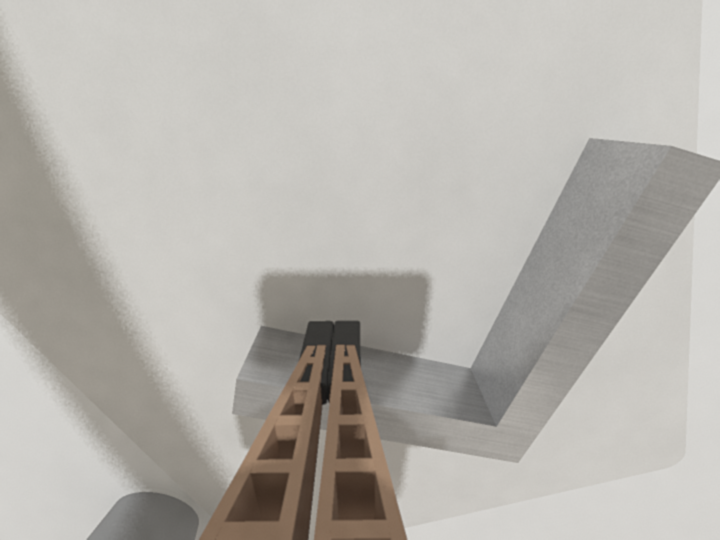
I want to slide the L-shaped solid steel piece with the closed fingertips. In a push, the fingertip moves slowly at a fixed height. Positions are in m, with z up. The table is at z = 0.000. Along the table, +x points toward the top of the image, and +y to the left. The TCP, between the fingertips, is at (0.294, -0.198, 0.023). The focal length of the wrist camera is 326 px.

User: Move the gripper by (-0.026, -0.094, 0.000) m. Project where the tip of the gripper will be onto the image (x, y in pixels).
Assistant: (564, 380)

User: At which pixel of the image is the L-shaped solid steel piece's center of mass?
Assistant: (462, 350)

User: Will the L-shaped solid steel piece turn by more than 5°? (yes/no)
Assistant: no
